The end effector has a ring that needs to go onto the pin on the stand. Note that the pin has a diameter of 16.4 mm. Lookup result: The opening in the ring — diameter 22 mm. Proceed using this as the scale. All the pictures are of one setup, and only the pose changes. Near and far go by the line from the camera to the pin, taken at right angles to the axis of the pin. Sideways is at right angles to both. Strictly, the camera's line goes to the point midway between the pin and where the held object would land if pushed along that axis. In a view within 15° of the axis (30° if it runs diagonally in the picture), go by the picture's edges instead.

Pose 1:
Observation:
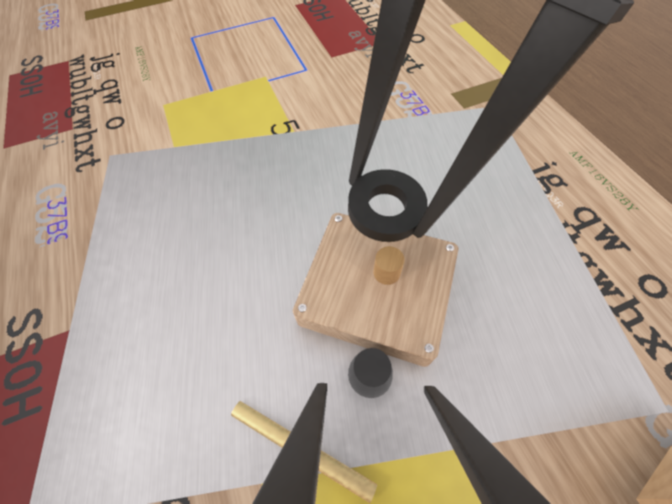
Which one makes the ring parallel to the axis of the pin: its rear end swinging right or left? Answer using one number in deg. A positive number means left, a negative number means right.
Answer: 2
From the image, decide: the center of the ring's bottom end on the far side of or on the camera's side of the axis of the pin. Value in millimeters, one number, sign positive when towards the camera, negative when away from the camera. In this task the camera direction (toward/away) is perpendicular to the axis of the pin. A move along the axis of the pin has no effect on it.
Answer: -28
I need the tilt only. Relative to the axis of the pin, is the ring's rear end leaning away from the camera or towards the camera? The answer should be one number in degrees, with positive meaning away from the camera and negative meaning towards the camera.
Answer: -1
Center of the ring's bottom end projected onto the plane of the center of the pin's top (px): (384, 216)
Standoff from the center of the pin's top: 7 mm

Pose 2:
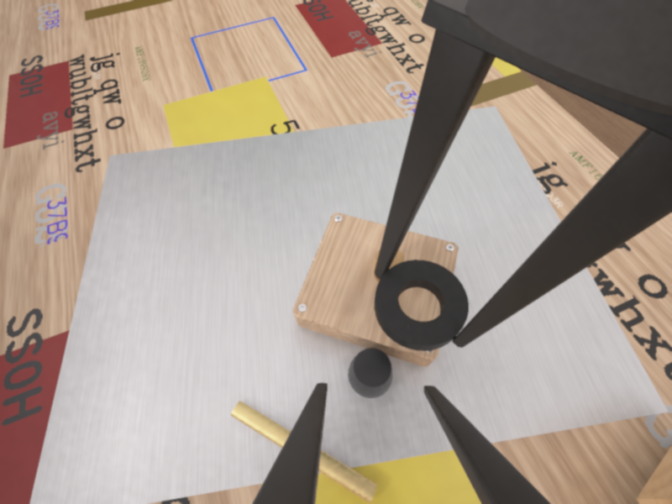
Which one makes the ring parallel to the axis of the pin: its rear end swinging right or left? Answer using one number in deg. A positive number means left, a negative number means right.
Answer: -2
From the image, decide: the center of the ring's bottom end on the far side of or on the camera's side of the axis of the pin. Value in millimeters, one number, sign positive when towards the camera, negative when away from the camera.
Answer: 24
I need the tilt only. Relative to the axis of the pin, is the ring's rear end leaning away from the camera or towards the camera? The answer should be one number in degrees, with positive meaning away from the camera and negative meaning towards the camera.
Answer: 1
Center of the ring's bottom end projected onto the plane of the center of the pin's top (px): (416, 310)
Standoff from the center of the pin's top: 5 mm

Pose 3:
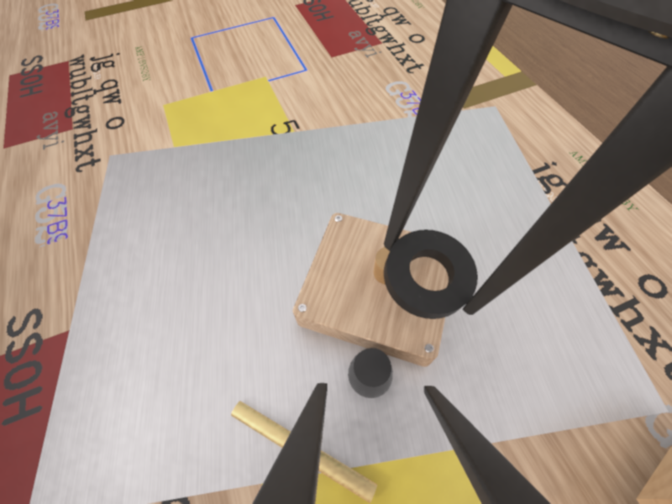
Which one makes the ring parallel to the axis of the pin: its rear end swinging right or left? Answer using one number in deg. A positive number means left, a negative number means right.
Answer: 5
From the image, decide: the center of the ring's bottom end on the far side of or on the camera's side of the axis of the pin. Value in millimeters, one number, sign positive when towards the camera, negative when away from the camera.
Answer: 9
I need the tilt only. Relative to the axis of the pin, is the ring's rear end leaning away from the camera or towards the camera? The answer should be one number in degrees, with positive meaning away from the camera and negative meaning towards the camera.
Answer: -2
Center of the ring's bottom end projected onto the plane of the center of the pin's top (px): (422, 285)
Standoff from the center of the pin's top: 11 mm

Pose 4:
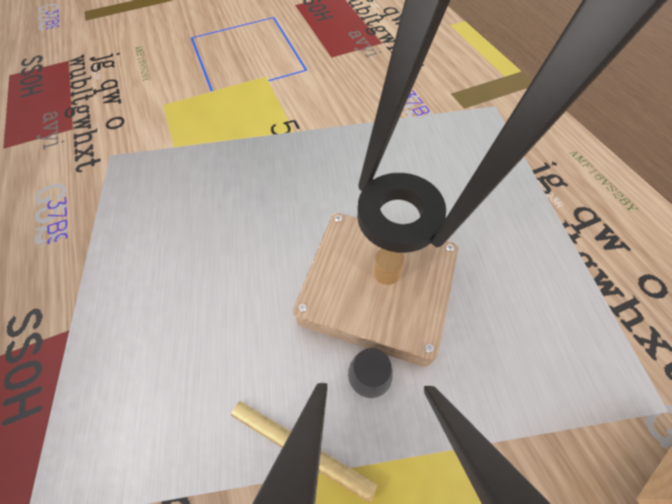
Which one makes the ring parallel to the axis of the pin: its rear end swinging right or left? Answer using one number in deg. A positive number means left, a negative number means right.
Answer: 0
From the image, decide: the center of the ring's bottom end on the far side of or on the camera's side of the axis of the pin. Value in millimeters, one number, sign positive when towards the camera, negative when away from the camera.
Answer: -15
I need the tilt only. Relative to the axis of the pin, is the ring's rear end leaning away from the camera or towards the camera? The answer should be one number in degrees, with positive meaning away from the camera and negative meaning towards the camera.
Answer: 0
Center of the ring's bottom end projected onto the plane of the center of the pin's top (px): (394, 237)
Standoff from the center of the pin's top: 21 mm

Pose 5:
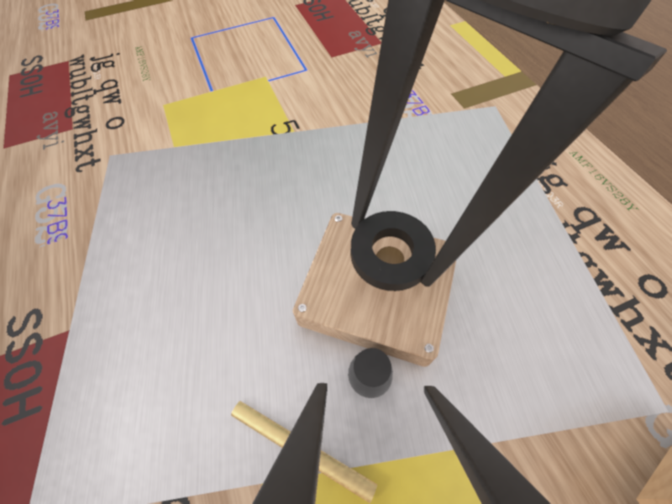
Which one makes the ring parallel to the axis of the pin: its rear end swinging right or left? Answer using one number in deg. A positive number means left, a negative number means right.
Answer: 0
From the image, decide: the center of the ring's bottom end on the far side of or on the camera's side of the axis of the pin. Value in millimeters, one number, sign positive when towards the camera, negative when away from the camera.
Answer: 0
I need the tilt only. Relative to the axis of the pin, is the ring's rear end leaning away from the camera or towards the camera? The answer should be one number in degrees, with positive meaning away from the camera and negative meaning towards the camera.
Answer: 0
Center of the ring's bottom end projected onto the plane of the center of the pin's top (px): (390, 258)
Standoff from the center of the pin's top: 6 mm

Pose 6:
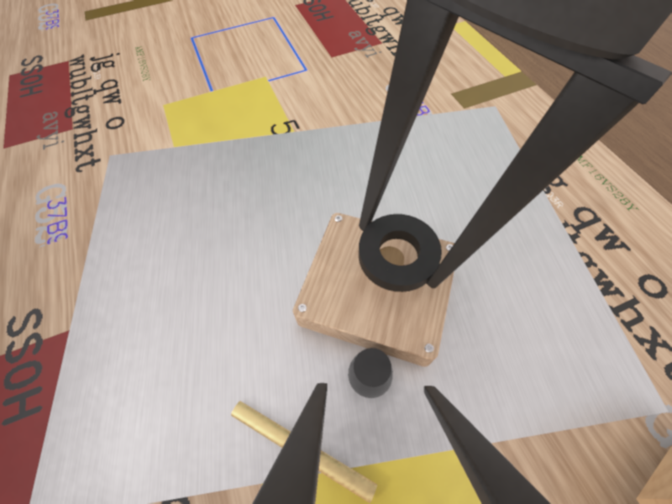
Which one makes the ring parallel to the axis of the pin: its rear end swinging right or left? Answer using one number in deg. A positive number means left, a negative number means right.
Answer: 0
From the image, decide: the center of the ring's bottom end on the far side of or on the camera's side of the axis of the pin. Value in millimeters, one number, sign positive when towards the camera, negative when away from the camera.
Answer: -3
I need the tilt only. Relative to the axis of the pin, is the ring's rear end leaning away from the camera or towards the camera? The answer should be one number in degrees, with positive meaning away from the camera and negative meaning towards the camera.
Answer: 0
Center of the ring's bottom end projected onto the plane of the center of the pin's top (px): (397, 255)
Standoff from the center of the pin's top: 0 mm

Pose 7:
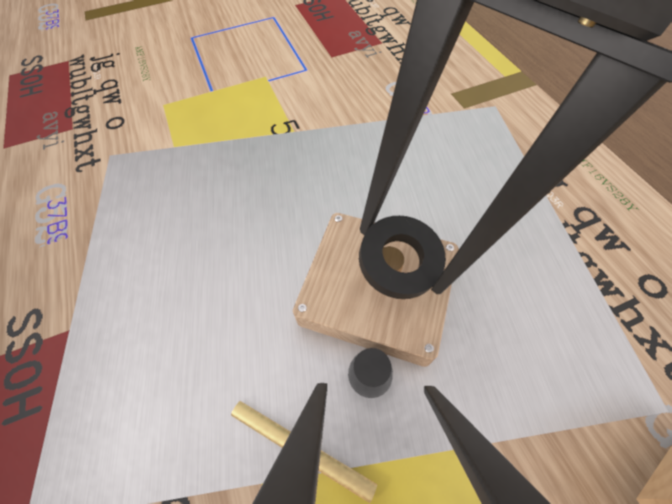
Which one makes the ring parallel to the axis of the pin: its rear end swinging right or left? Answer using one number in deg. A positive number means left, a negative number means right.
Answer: 7
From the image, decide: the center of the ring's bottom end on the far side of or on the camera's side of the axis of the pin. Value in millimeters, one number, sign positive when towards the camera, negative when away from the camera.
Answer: 3
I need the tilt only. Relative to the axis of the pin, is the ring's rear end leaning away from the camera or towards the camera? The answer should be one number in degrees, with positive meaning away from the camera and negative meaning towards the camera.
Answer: -3
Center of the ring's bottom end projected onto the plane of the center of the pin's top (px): (397, 264)
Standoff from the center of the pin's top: 6 mm

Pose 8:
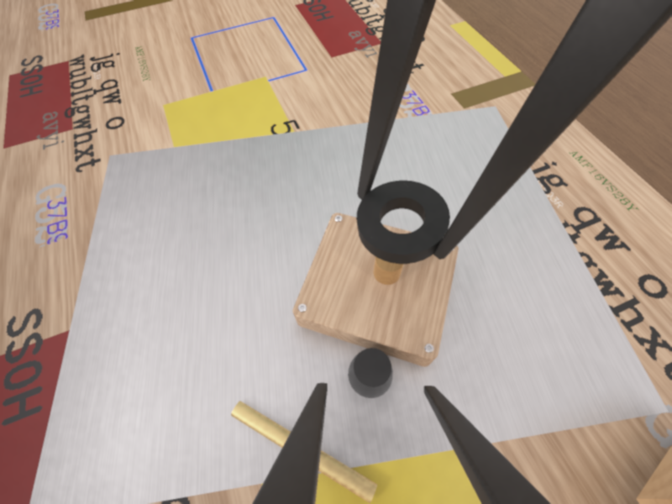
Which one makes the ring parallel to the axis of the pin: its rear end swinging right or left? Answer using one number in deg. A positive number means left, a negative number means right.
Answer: -6
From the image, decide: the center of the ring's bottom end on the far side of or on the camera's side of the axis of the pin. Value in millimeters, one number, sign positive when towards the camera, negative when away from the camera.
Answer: -6
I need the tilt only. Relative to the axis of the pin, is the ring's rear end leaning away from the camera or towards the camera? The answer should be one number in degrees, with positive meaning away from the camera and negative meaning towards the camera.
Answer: 0
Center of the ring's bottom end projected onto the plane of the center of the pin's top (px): (395, 250)
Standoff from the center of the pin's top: 25 mm
